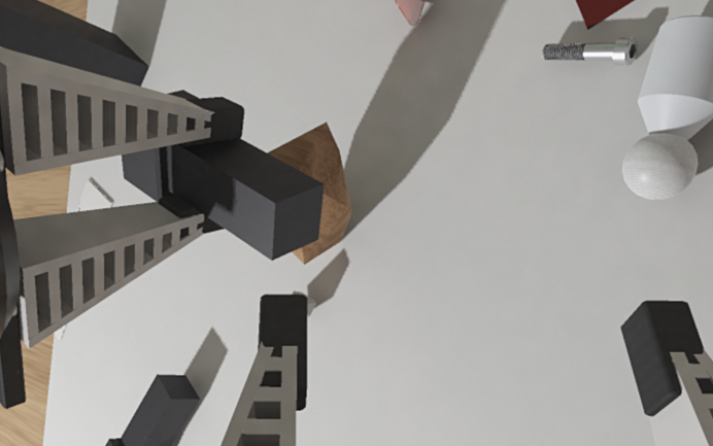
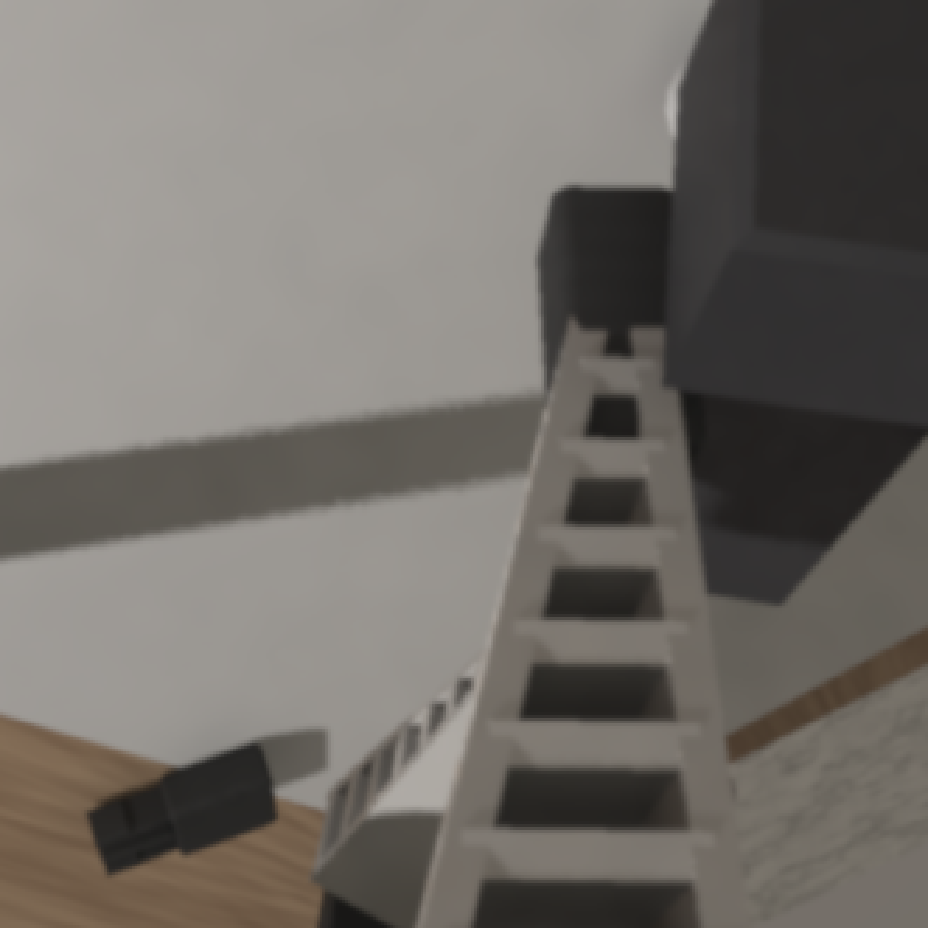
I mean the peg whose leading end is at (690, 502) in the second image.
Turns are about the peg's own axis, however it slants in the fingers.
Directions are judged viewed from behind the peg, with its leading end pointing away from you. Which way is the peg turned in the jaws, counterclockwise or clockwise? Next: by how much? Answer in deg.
Clockwise, 8°
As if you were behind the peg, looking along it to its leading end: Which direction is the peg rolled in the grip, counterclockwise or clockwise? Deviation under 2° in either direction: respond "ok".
Clockwise
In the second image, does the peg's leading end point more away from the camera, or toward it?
Away
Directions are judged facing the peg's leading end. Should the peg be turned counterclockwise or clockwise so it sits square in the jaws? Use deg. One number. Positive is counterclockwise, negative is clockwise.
-8
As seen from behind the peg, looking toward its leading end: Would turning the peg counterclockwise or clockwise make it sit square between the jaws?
Counterclockwise
